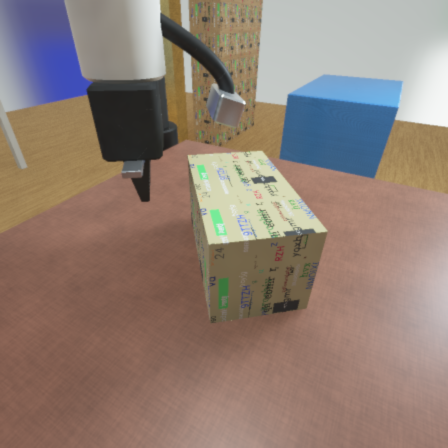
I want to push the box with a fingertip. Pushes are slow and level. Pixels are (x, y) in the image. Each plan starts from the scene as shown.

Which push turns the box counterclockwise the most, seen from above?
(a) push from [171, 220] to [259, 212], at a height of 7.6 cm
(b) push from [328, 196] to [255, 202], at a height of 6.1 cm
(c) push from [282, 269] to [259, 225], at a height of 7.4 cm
(a)
